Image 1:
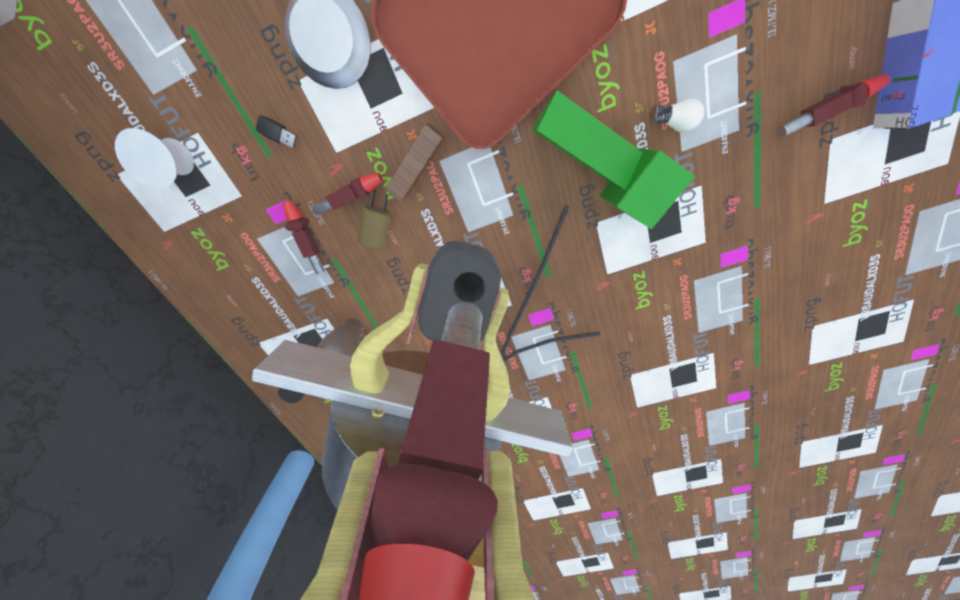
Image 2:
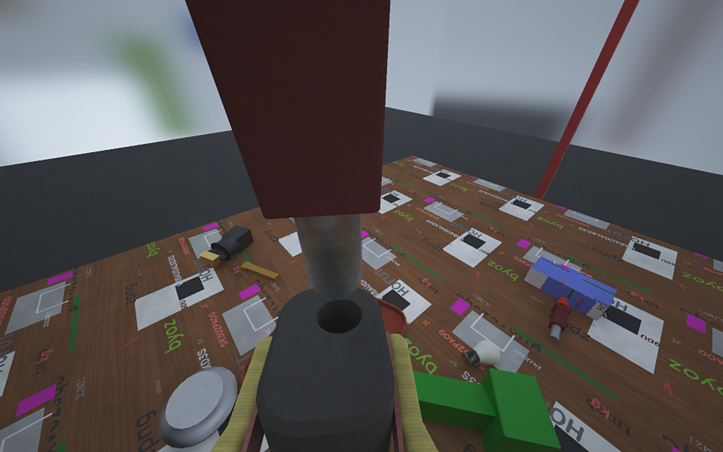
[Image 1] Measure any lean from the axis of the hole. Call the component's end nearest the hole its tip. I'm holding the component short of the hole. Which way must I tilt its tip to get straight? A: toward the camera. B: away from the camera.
B
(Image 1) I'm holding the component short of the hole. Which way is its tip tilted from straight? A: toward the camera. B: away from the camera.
A
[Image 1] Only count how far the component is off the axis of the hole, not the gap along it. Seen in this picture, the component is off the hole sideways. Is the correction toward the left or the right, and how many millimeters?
Toward the right, 1.0 mm
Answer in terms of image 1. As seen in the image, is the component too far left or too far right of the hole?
Too far left
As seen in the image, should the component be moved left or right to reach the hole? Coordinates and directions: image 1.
Right
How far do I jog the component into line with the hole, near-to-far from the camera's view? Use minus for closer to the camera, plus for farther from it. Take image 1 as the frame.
-4.6 mm
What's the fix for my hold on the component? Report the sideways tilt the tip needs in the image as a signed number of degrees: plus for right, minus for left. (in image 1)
-5°
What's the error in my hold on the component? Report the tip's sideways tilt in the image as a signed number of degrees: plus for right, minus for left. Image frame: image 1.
5°
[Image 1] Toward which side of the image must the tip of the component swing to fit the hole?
Left
